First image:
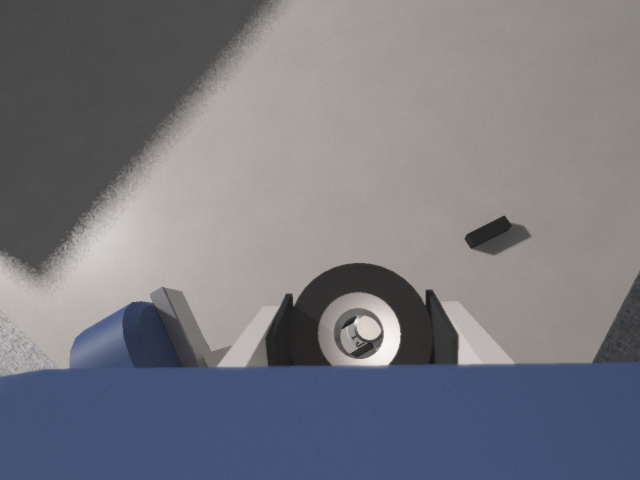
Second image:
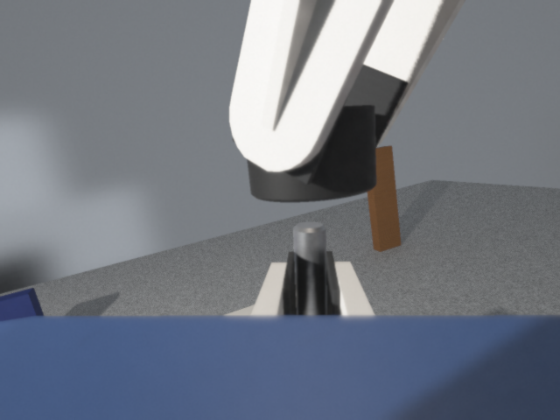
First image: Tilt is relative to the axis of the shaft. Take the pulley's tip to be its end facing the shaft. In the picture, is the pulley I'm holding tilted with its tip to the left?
No

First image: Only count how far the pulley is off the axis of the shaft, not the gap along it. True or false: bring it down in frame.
False

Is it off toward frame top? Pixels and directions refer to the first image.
No

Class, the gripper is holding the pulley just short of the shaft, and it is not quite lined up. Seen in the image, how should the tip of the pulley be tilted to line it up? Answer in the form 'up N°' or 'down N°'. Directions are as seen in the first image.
up 2°

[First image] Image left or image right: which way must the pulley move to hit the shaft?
Image right
